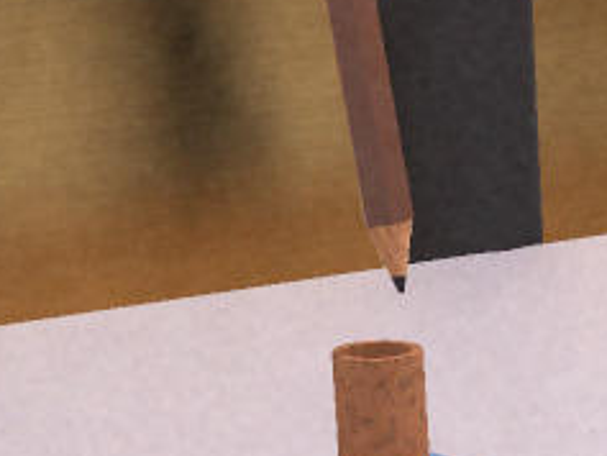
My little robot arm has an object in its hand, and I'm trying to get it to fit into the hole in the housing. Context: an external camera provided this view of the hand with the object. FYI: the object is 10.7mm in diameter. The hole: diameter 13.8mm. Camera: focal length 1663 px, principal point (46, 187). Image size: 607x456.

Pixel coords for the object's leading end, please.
(401, 292)

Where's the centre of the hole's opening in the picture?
(377, 350)

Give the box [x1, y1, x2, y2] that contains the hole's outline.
[342, 342, 411, 358]

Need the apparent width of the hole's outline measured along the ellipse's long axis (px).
69 px

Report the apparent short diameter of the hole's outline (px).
16 px

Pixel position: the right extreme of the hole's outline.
(411, 348)

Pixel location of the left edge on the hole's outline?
(342, 351)

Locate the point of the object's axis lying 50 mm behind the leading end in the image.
(357, 45)

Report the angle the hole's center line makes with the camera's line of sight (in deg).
77°

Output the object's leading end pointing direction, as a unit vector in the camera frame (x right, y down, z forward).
[0.19, 0.98, 0.10]

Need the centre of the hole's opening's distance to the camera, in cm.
34.5 cm

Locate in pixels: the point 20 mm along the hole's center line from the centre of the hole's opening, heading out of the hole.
(371, 252)

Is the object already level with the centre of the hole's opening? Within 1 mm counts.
No

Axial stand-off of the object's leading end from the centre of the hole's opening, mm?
12 mm

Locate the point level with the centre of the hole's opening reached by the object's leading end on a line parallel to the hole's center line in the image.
(405, 351)

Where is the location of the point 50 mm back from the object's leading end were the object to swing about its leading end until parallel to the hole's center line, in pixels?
(386, 41)

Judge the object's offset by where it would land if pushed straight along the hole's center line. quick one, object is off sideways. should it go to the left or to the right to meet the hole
to the left

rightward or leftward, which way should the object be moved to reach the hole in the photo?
leftward

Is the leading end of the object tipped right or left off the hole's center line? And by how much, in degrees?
Right, 6°

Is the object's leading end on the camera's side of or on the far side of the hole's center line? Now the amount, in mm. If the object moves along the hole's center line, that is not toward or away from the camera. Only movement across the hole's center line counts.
Hard to tell from this view: somewhere between 7 mm to the camera's side and 3 mm to the far side. A closer look or another angle would help.
